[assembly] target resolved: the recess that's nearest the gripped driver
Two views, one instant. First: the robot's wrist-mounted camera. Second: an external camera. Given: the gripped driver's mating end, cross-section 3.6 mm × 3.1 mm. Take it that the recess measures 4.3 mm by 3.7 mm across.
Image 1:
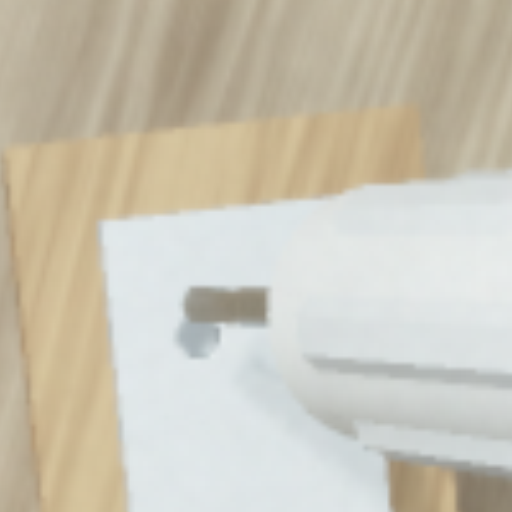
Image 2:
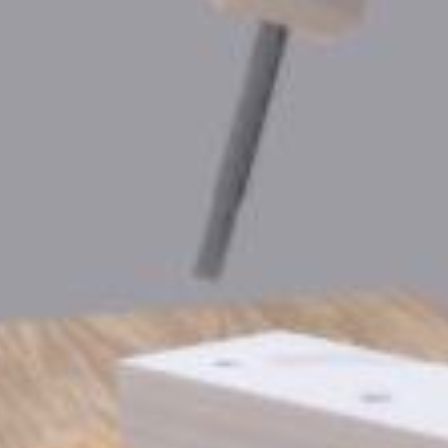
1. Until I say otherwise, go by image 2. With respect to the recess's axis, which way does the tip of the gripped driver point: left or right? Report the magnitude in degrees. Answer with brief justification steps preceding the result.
Tip at (205,280)
30 mm back along its center line: (270,40)
If it were straight, that would be at (199,33)
The difference has a component of 71.8 px right
At about 8.25 px/mm, that's 71.8 / 8.25 = 8.7 mm
Its back end leans asin(8.7 / 30) = 17° that way, so its tip points left
Final answer: Left, 17 degrees

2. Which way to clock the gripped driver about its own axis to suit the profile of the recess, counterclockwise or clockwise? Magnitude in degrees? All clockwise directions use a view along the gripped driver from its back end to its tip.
Hard to tell from this view: probably between 2 degrees counterclockwise and 34 degrees counterclockwise. A closer look or another angle would help.

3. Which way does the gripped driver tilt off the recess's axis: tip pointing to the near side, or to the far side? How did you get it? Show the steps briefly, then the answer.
If it were straight, the gripped driver would be seen about 80° from end-on
It's seen about 91° from end-on
Its back end leans 91 - 80 = 11° to the far side, so its tip points to the near side
Final answer: Near side

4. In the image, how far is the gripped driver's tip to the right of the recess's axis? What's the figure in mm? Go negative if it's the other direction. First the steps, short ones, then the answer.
Tip at (205,280), recess at (229,363)
Gap along the axis ≈ 9.8 mm
Pushed straight in, it lands at (208,360)
Its miss has a component of 21.9 px left
Scale that way ≈ 8.3 px/mm
Offset = 21.9 / 8.3 = 2.6 mm
Final answer: -2.6

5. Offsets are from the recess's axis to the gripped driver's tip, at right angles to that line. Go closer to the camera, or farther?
Closer.

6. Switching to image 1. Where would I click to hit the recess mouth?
(199,338)

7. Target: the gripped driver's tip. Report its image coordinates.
(197,304)

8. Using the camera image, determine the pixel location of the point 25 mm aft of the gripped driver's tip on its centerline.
(324,310)

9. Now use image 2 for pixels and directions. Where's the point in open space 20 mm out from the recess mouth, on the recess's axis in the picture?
(225,199)

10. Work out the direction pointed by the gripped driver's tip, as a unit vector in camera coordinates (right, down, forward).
[-0.24, 0.96, -0.16]

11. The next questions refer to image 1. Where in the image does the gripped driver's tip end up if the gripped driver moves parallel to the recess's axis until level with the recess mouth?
(189,300)

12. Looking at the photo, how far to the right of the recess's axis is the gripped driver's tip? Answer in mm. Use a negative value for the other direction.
-1.0

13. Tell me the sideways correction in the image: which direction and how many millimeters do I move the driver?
Right, 1.0 mm
